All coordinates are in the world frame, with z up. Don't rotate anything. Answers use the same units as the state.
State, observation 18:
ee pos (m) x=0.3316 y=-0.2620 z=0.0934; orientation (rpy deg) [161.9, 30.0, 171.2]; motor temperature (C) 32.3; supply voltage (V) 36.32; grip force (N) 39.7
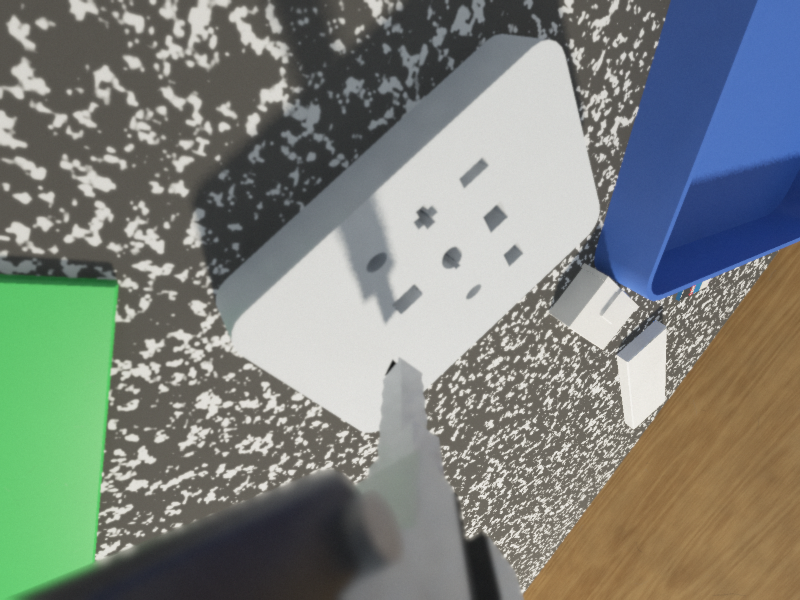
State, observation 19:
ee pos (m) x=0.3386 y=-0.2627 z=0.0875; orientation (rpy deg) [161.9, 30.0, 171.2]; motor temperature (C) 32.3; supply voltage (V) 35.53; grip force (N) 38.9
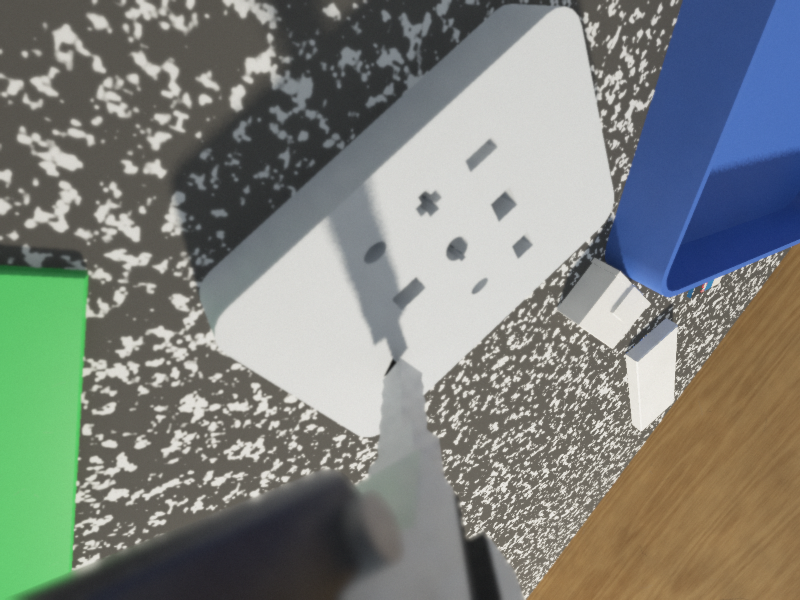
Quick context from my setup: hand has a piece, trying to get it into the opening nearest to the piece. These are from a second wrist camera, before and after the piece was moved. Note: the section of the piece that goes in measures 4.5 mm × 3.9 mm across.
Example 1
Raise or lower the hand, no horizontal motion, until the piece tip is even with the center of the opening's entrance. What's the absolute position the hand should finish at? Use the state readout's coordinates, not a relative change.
x=0.3386 y=-0.2627 z=0.0863

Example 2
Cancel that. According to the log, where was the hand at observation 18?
x=0.3316 y=-0.2620 z=0.0934

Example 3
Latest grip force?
38.9 N

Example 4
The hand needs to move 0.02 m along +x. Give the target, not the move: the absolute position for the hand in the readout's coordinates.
x=0.3586 y=-0.2627 z=0.0875
